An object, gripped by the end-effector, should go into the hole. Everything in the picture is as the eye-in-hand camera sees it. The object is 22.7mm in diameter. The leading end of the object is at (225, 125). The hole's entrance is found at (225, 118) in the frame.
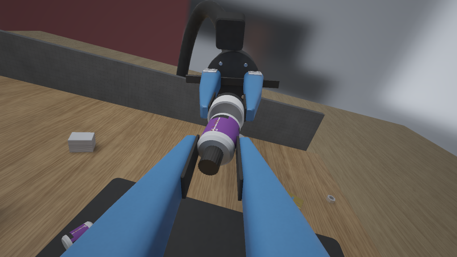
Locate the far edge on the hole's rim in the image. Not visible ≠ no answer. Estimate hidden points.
(222, 133)
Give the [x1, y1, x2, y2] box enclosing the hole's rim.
[209, 103, 242, 133]
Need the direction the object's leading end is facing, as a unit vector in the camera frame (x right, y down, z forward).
[0.19, -0.52, 0.83]
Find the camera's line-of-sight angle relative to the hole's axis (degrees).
23.8
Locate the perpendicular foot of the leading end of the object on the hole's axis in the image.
(224, 125)
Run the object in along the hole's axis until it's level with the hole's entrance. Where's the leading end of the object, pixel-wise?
(226, 118)
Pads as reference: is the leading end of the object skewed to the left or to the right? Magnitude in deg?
10.1° right
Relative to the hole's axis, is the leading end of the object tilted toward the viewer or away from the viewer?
toward
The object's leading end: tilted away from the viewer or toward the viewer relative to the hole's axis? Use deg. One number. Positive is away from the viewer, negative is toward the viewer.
-7.4
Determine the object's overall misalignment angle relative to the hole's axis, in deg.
9.2
